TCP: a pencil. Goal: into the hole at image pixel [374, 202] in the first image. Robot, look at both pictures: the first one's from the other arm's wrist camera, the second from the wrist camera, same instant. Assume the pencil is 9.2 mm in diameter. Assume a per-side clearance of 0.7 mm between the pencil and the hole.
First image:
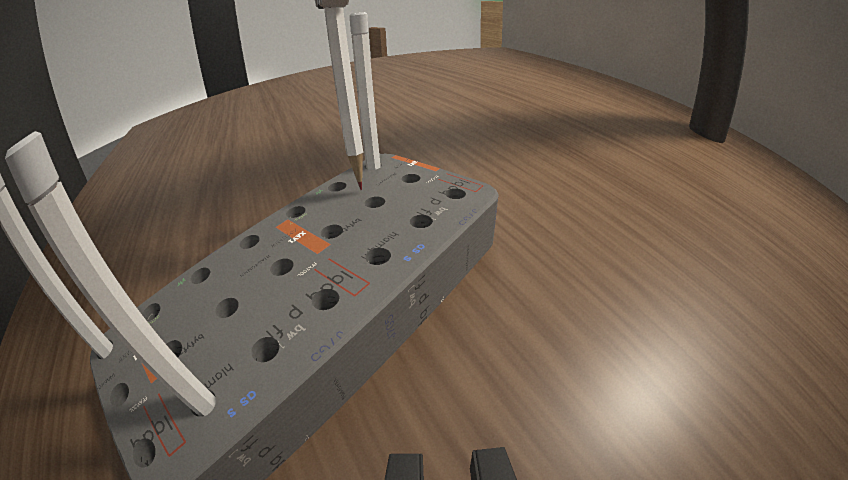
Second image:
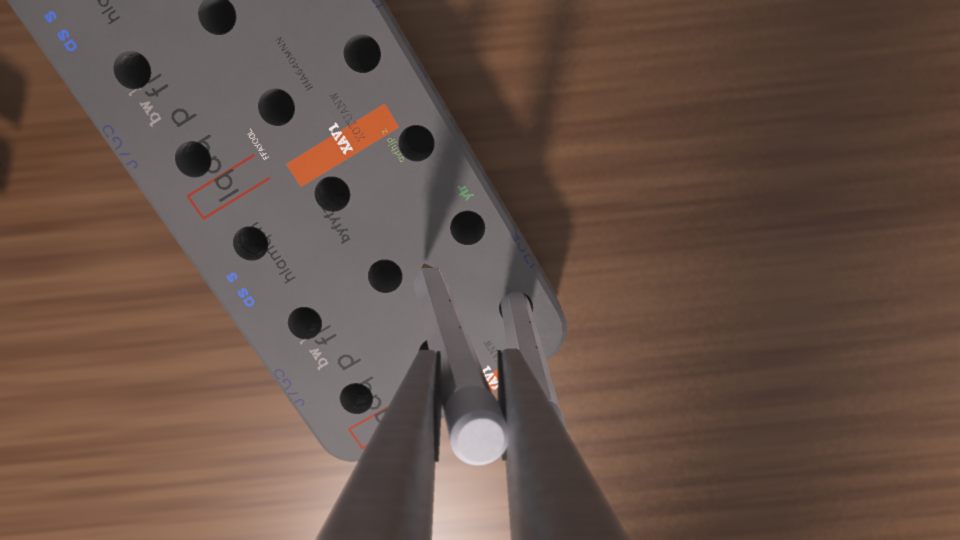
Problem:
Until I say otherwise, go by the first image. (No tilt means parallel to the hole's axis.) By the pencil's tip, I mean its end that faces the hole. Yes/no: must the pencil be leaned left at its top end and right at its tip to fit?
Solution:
no

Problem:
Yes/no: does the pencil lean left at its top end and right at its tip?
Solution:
yes

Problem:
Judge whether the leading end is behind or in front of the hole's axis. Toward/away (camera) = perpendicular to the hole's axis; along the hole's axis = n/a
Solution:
Behind

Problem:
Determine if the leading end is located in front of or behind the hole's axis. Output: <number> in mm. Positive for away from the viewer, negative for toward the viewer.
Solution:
+11.3

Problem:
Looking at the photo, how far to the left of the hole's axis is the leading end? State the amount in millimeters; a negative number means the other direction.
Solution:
+6.2

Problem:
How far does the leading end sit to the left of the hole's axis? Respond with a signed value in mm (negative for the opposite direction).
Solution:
+6.2

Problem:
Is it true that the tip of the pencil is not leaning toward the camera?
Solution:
No

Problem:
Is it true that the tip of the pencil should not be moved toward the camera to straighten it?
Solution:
Yes
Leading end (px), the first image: [361, 189]
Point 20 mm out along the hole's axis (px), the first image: [370, 167]
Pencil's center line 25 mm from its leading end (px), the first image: [353, 145]
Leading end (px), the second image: [424, 264]
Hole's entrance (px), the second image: [385, 276]
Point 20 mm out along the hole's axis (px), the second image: [377, 293]
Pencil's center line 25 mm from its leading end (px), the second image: [431, 285]
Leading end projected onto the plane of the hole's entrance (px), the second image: [424, 263]
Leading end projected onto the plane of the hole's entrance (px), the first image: [361, 192]

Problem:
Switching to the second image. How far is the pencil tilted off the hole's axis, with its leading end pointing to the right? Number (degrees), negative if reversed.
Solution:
-7
